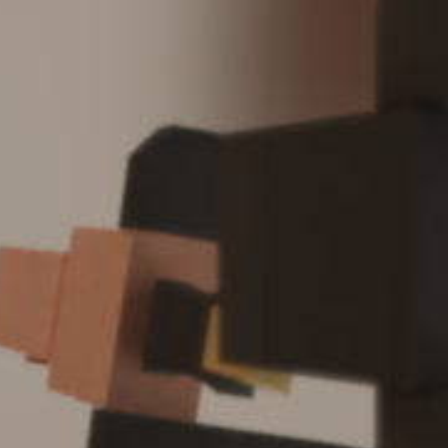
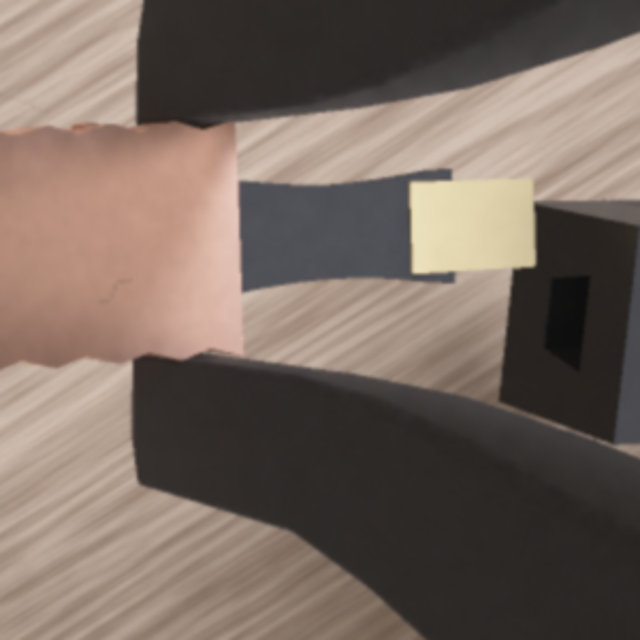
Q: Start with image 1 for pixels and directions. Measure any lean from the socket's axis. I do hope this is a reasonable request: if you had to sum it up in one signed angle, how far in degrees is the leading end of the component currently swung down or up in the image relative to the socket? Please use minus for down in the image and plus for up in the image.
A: -2°
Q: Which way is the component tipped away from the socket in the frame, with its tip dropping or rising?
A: dropping
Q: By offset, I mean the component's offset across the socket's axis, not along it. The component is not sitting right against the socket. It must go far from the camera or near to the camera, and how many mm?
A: Near to the camera, by 0.7 mm.
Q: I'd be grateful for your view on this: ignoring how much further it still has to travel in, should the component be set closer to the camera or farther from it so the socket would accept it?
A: closer
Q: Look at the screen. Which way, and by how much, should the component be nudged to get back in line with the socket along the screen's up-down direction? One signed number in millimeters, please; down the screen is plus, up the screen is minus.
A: -6.0 mm
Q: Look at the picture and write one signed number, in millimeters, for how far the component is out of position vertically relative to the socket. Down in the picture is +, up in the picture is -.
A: +6.0 mm
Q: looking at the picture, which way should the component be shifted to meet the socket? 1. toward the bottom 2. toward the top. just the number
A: 2
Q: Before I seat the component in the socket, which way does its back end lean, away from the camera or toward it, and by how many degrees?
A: Away from the camera, by 2 degrees.
